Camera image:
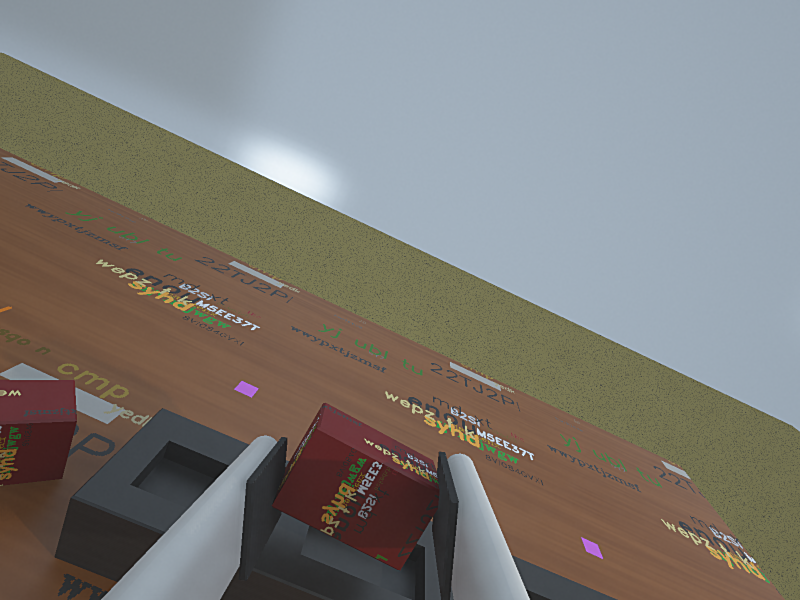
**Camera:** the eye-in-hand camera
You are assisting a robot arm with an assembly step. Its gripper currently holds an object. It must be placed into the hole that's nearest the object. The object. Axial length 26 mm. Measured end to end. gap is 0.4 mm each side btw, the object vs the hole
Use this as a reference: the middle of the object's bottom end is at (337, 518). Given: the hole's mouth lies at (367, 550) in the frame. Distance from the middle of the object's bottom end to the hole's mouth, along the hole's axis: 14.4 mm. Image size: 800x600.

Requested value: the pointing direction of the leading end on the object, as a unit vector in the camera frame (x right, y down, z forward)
[-0.50, 0.86, 0.06]

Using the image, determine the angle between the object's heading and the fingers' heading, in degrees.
88

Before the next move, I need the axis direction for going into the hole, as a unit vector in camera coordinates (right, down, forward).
[-0.41, 0.86, 0.30]

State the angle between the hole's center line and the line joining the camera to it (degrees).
45

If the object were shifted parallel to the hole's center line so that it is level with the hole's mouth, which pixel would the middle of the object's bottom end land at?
(320, 551)

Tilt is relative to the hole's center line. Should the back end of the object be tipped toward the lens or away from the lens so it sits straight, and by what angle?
Toward the lens, 15°

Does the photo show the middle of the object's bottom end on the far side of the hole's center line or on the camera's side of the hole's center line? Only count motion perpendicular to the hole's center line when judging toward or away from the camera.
Camera's side

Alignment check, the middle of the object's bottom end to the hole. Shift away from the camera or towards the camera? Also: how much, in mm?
10.8 mm away

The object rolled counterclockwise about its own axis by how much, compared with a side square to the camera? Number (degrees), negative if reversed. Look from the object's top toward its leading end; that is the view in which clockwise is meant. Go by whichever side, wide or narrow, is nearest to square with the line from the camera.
15

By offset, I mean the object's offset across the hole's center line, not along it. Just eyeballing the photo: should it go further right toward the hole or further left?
It should go further right.

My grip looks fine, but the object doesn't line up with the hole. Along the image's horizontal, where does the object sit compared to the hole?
To the left of it.
